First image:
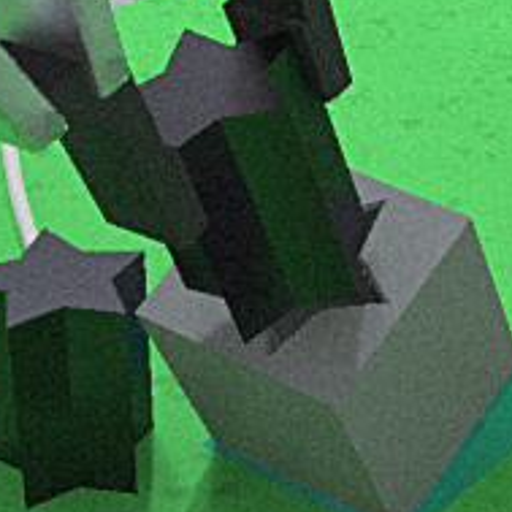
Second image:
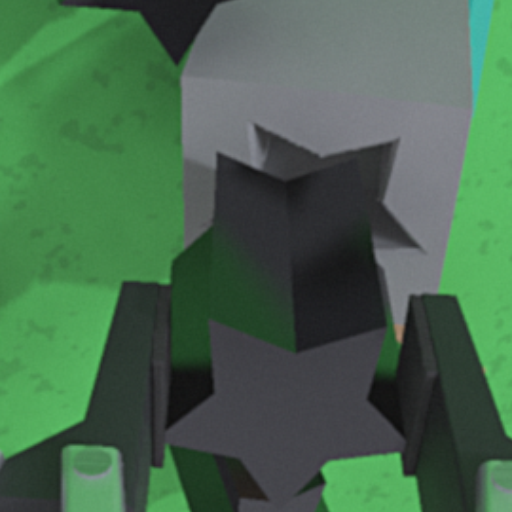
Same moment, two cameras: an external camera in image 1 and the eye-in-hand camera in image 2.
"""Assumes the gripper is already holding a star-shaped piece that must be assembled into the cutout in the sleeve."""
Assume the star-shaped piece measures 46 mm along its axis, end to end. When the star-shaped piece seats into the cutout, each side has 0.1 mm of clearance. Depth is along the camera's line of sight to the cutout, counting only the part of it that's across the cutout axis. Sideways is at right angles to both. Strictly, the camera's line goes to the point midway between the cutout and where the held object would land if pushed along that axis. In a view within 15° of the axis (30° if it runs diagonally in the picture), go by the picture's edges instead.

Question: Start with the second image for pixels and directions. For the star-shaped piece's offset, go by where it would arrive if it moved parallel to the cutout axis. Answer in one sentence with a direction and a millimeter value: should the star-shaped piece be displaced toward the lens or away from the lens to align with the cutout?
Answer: It should be displaced 2.0 mm toward the lens.
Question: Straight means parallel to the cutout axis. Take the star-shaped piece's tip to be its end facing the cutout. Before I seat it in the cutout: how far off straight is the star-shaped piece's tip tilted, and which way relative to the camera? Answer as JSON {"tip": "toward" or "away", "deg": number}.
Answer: {"tip": "away", "deg": 8.4}
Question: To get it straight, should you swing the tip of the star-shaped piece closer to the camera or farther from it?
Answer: closer
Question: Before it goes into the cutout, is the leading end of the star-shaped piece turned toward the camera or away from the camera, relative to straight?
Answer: away
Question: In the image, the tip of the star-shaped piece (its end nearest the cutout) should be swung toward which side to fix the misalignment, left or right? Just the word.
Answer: right
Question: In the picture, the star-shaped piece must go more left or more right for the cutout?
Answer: More right
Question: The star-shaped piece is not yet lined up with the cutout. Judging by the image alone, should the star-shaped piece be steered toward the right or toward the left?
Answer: Toward the right
